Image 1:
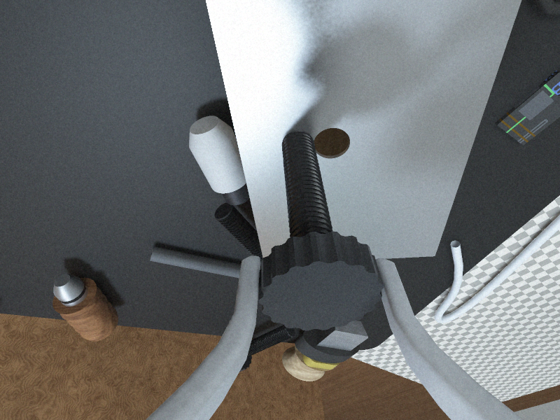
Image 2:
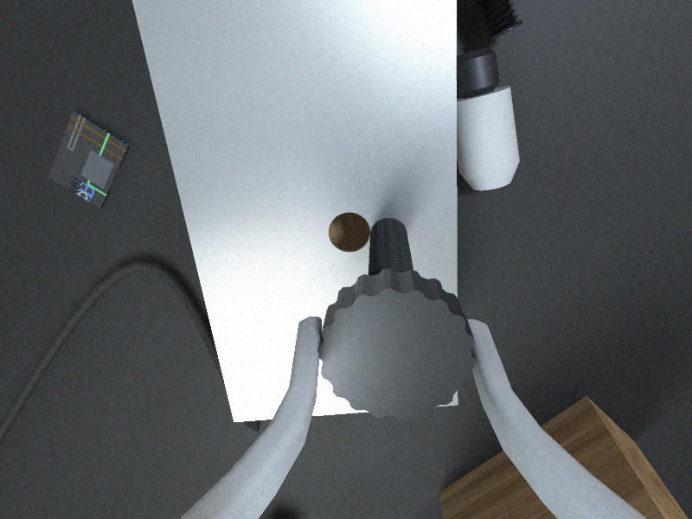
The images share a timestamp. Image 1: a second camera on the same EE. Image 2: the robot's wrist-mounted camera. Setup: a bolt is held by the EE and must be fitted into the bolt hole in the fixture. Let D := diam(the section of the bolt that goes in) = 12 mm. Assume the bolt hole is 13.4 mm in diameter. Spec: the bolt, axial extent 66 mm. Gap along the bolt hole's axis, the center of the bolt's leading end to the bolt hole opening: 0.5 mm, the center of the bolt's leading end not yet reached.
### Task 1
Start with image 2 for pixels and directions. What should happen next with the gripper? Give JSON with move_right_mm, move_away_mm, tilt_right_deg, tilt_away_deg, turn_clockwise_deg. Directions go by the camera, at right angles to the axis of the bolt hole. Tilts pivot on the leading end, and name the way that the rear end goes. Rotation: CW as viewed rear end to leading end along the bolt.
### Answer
{"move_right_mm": -12.3, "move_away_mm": -2.2, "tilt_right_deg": 4, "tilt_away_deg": -1, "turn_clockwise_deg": 0}
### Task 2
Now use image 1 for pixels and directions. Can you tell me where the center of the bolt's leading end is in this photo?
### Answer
(297, 143)
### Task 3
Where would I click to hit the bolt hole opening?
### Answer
(331, 143)
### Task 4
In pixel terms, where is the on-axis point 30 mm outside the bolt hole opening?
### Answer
(340, 200)
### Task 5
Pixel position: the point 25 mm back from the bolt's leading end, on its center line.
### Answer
(304, 187)
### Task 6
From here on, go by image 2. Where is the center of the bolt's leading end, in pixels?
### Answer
(388, 234)
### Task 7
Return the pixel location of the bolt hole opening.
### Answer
(349, 232)
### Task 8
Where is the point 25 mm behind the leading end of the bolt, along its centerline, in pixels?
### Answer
(390, 266)
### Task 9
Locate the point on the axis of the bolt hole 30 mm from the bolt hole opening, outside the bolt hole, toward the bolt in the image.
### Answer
(349, 269)
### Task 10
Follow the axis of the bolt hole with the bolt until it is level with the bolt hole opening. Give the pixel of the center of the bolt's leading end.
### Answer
(388, 234)
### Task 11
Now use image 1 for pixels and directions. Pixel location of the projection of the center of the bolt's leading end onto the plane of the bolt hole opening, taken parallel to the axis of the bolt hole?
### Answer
(297, 142)
